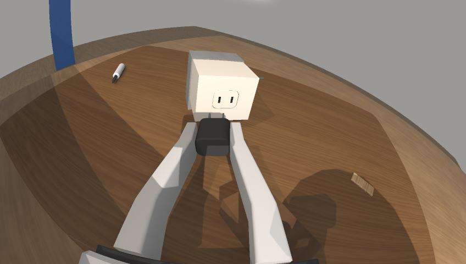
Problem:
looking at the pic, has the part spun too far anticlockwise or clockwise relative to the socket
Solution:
anticlockwise

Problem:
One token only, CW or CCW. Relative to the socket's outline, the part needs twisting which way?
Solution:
CW

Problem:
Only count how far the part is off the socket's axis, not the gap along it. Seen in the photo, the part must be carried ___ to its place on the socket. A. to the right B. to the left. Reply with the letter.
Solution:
A

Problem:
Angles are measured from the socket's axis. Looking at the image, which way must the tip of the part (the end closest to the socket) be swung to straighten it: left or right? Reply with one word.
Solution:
left

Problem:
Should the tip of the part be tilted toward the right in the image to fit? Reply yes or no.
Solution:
no

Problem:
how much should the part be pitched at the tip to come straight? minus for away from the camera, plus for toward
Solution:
+10.0°

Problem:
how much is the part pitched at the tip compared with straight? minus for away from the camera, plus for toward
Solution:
-10.0°

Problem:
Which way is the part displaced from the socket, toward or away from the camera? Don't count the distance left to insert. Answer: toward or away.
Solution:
away

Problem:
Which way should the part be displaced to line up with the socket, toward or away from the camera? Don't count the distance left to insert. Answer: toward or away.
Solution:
toward

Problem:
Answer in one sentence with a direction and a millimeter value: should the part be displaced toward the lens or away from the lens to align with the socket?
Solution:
It should be displaced 4.2 mm toward the lens.
